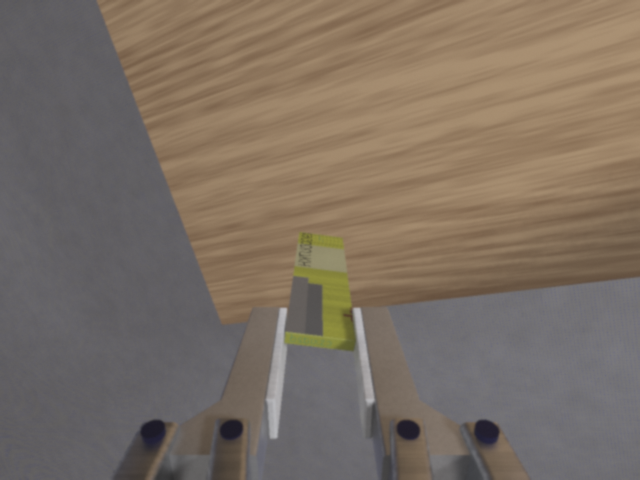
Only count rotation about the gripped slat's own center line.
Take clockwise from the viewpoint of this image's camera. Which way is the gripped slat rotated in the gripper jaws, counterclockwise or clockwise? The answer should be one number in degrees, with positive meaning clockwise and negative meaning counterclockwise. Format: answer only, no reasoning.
8

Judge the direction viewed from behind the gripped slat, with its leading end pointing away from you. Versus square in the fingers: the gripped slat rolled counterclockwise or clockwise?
clockwise

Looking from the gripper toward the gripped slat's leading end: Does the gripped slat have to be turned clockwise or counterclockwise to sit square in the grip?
counterclockwise

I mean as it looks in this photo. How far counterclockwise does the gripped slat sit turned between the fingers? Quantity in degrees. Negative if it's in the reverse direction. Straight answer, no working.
-8
